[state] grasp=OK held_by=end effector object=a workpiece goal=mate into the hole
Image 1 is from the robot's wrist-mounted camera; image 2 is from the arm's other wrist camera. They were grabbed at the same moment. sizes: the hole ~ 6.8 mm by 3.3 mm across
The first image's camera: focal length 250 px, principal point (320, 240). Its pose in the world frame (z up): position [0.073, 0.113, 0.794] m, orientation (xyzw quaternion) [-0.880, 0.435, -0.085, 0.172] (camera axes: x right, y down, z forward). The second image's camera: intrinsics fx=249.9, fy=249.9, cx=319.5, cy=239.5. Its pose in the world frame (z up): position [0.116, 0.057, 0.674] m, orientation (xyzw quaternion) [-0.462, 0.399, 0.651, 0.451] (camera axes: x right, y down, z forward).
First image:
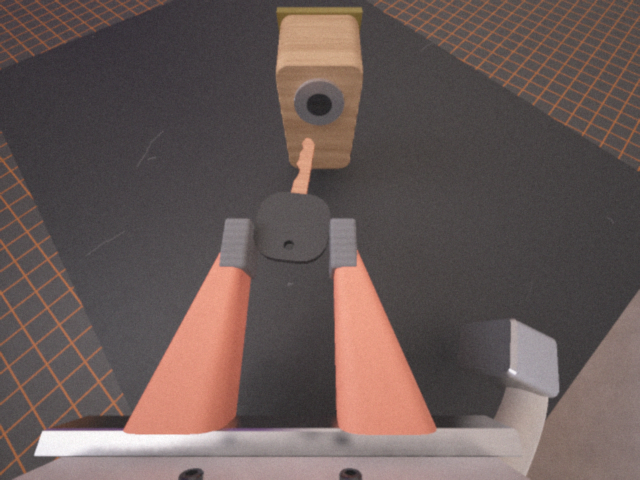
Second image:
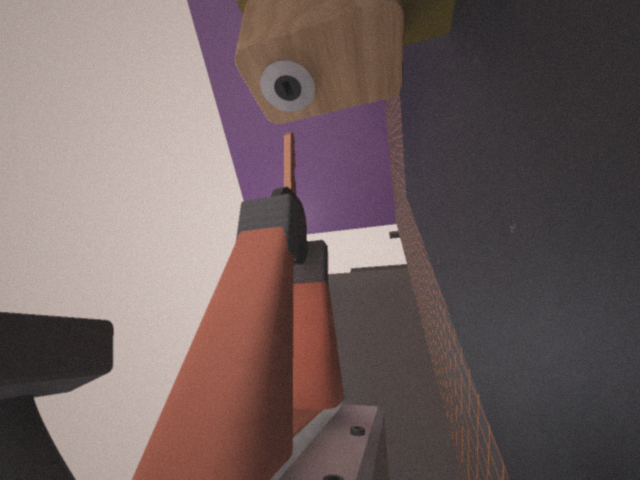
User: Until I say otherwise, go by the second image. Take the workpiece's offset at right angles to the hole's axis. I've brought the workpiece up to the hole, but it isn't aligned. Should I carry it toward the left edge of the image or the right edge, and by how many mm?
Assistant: The left edge, 2.1 mm
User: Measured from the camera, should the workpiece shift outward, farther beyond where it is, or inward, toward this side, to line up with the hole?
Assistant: Inward
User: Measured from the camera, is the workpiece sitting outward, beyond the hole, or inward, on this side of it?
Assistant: Outward
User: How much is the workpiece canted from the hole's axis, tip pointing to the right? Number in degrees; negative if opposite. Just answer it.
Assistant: -3
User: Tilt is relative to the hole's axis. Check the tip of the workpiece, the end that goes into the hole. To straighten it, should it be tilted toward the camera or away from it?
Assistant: Away from it
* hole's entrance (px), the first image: (319, 105)
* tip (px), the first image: (308, 140)
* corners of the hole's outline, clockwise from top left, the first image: (311, 102), (326, 102), (326, 108), (312, 108)
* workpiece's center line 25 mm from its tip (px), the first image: (299, 188)
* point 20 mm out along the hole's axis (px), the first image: (319, 137)
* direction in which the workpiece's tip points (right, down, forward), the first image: [0.12, -0.92, 0.37]
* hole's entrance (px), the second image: (287, 88)
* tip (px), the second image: (289, 133)
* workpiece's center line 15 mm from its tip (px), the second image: (290, 164)
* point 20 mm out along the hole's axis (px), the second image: (285, 122)
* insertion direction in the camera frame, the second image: [0.00, -0.93, 0.38]
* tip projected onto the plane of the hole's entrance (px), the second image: (292, 97)
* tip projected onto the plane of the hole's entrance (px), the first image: (309, 105)
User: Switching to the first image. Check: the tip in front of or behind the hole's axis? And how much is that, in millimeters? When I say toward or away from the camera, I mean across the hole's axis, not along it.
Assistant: 0.2 mm behind
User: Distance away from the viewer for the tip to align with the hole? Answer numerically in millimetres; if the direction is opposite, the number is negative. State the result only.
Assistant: -0.2
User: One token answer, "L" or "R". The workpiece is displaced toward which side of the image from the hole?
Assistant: L
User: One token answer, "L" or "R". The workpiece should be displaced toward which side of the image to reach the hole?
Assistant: R
